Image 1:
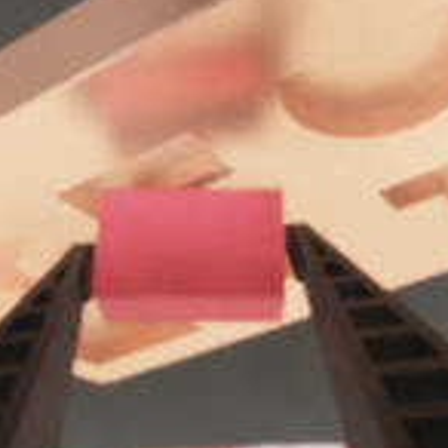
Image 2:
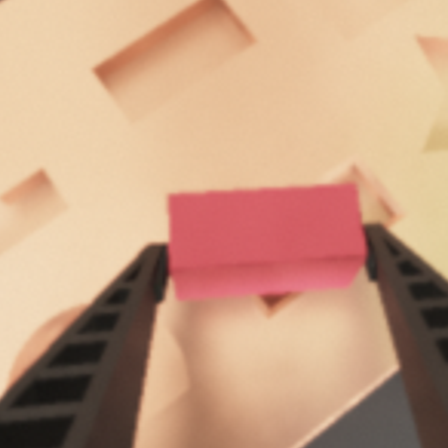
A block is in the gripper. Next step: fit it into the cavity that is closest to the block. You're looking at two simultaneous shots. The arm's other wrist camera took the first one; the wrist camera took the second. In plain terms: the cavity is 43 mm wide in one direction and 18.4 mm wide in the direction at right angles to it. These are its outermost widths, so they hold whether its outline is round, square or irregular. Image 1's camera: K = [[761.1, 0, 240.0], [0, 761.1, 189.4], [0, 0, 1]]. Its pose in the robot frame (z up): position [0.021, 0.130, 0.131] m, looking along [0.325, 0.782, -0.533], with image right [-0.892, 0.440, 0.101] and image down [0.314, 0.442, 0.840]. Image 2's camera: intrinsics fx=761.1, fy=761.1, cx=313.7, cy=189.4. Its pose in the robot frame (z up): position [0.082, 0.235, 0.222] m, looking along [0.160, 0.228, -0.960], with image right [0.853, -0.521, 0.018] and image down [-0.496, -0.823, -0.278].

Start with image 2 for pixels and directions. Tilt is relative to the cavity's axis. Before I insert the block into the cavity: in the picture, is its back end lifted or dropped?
Lifted

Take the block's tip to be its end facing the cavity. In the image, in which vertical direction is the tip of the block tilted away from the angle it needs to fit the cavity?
Down

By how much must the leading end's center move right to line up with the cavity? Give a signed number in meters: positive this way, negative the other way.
0.0133

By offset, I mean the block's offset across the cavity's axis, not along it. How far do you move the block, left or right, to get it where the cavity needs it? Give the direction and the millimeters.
13.3 mm right

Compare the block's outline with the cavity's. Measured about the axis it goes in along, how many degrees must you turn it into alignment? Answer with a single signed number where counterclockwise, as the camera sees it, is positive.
+31.5 degrees

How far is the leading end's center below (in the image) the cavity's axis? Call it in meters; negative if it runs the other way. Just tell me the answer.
0.0096
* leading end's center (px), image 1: (194, 204)
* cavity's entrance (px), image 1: (139, 187)
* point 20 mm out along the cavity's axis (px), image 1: (141, 255)
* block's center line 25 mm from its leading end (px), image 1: (191, 302)
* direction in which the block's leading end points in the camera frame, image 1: [0.01, -0.89, 0.46]
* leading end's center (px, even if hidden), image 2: (260, 259)
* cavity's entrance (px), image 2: (313, 233)
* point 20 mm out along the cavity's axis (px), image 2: (314, 214)
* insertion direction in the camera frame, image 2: [-0.02, 0.28, 0.96]
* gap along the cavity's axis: 0.0117 m
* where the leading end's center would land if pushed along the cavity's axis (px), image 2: (263, 268)
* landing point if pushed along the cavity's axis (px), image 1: (191, 164)

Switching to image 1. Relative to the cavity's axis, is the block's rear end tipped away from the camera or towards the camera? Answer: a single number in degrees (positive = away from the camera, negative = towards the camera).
5.4
